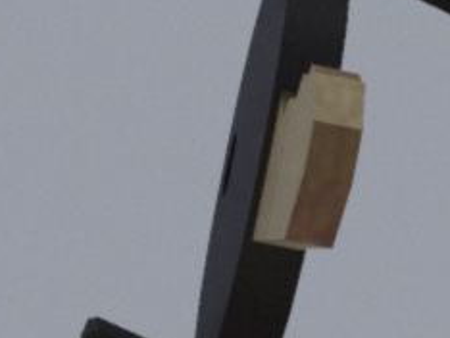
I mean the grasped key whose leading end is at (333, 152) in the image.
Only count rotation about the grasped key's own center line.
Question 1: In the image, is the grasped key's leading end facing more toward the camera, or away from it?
Toward

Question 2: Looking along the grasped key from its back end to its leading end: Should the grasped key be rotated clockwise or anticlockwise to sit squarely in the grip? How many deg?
Anticlockwise, 14°
